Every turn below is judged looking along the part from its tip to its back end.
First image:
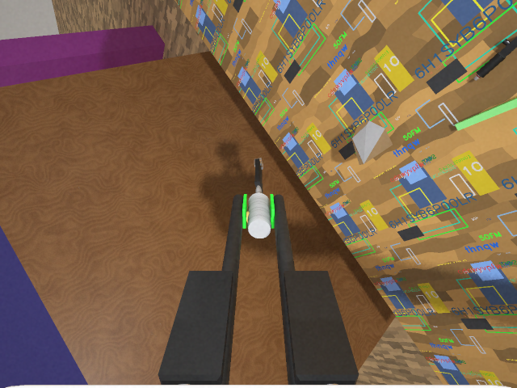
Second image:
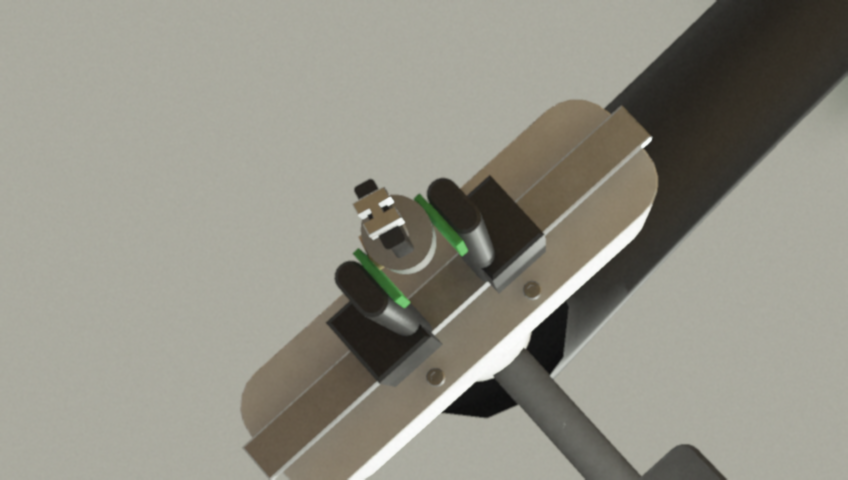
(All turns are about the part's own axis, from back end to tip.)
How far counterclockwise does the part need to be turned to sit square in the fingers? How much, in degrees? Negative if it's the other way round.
14

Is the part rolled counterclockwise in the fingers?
no
